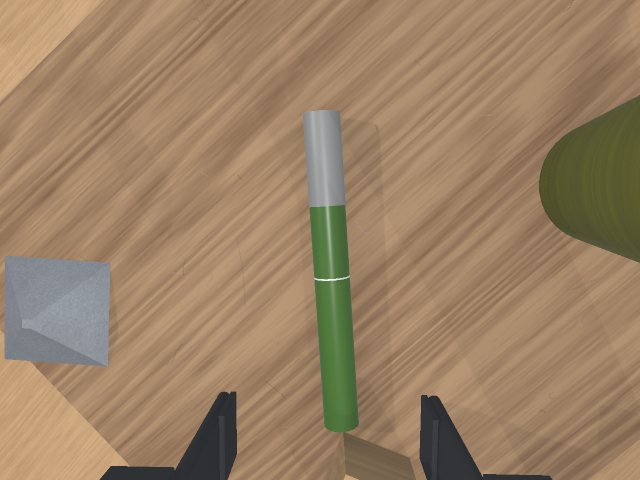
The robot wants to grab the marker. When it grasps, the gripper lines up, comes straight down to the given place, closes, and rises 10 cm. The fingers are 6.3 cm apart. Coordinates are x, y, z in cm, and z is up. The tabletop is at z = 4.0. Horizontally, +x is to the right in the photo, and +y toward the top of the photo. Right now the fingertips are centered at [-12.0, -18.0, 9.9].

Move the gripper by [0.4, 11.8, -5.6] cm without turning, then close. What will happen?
It's held firmly, and lifts cleanly.

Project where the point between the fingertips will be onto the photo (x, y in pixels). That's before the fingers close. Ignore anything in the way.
[337, 108]

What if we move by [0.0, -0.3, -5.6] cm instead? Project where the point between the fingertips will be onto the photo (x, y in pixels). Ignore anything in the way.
[328, 372]

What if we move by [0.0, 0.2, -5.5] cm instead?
[328, 362]

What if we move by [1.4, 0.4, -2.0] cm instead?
[364, 389]

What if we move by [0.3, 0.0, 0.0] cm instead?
[335, 424]
